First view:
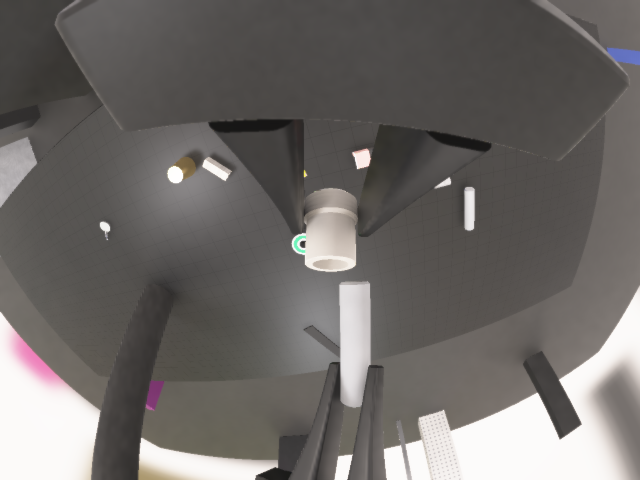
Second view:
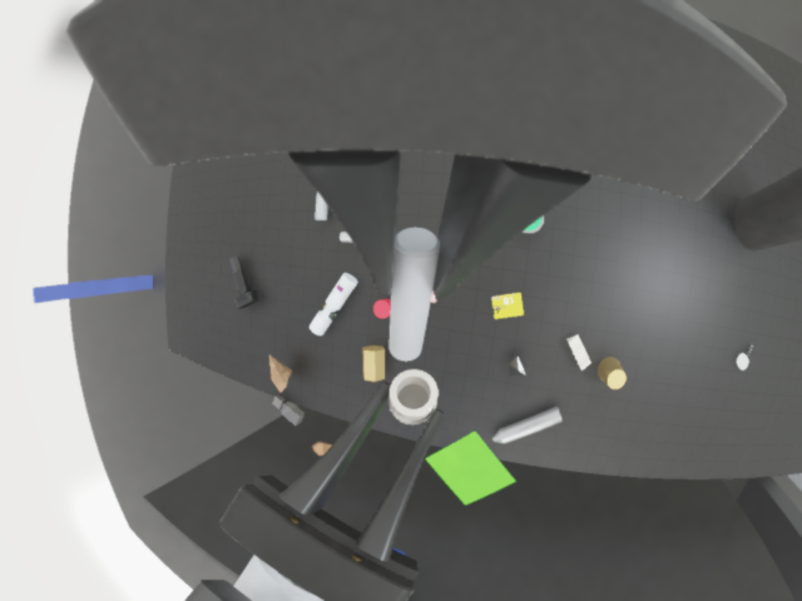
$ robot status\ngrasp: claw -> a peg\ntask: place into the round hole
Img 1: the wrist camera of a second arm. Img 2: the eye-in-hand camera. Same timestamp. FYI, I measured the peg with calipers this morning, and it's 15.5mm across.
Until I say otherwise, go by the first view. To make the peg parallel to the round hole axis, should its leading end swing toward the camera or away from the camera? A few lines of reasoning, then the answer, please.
If it were straight, the peg would be seen about 77° from end-on
It's seen about 92° from end-on
Its rear end leans 92 - 77 = 15° away from the camera, so its leading end points toward the camera
Answer: Away
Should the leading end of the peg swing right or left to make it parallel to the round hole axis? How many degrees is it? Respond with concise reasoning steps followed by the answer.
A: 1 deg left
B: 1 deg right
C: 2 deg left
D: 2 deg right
Leading end at (354, 281)
50 mm back along its center line: (355, 375)
If it were straight, that would be at (353, 382)
The difference has a component of 2.9 px right
At about 2.01 px/mm, that's 2.9 / 2.01 = 1.4 mm
Its rear end leans asin(1.4 / 50) = 2° that way, so its leading end points left
Answer: D
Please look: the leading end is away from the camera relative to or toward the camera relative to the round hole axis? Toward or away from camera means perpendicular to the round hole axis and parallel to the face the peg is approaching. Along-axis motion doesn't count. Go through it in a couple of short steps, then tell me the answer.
Leading end at (354, 281), round hole at (330, 264)
Gap along the axis ≈ 3.5 mm
Pushed straight in, it lands at (354, 274)
Its miss has a component of 10.2 px away from the camera
Scale that way ≈ 0.57 px/mm
Offset = 10.2 / 0.57 = 17.9 mm
Answer: Away
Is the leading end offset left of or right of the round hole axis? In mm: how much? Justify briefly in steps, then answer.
Leading end at (354, 281), round hole at (330, 264)
Gap along the axis ≈ 3.5 mm
Pushed straight in, it lands at (354, 274)
Its miss has a component of 23.7 px right
Scale that way ≈ 2.1 px/mm
Offset = 23.7 / 2.1 = 11.3 mm
Answer: 11.3 mm right
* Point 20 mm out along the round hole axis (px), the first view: (329, 309)
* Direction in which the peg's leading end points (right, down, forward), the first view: [-0.03, -0.99, 0.13]
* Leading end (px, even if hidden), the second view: (405, 348)
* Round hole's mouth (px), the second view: (413, 392)
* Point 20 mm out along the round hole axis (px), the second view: (414, 384)
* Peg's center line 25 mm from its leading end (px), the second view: (408, 316)
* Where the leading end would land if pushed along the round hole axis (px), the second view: (405, 350)
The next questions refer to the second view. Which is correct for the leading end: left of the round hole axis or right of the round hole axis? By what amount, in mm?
3.6 mm left
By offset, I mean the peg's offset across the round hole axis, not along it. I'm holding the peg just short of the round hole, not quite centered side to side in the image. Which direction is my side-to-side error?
Leftward.
